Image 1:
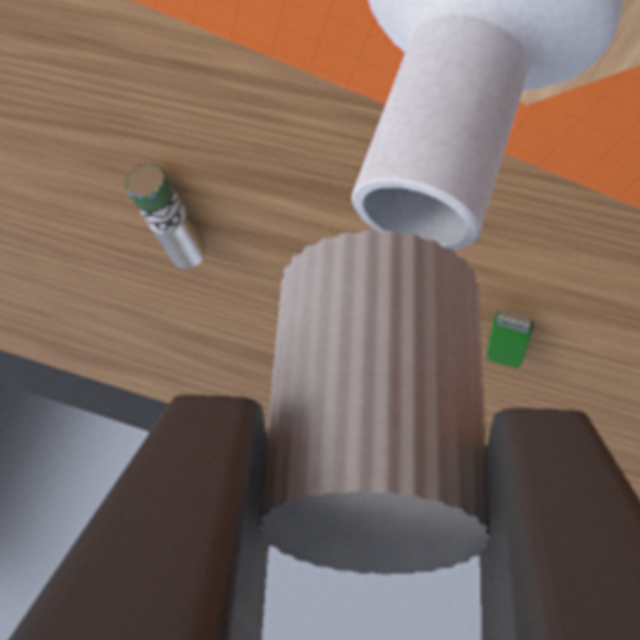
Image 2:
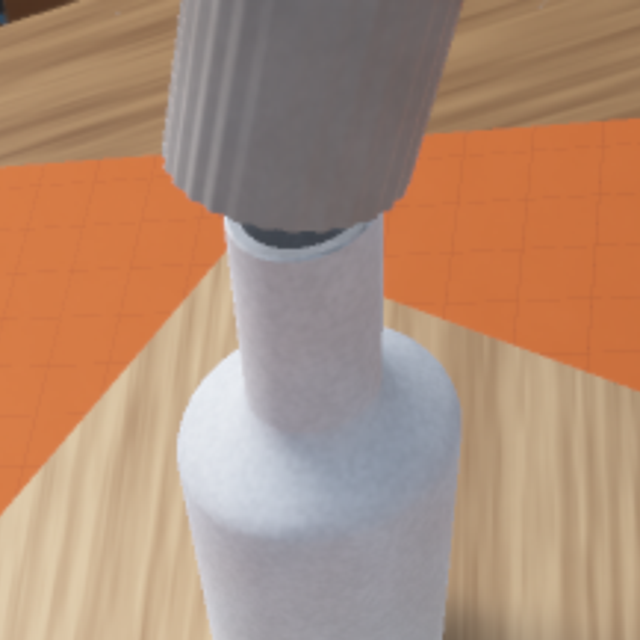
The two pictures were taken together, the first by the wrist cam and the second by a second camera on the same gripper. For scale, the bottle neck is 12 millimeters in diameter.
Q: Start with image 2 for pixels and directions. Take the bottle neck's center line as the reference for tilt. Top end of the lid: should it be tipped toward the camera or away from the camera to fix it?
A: toward
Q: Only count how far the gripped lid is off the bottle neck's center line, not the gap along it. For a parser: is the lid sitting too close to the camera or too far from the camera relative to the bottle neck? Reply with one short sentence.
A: It is too close to the camera.
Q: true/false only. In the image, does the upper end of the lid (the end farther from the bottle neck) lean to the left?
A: false
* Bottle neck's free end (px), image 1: (414, 217)
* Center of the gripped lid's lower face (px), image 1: (379, 288)
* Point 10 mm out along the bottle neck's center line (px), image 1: (381, 314)
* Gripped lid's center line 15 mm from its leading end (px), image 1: (375, 442)
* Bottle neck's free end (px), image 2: (302, 200)
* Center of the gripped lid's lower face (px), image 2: (285, 160)
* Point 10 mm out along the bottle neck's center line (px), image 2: (296, 80)
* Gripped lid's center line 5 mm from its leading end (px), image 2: (300, 88)
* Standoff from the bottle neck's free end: 6 mm
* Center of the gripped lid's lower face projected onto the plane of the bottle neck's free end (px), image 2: (290, 232)
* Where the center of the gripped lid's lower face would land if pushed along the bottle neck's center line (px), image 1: (399, 229)
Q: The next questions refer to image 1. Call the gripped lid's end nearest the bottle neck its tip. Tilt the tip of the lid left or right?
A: Right
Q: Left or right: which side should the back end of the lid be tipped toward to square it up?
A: Left
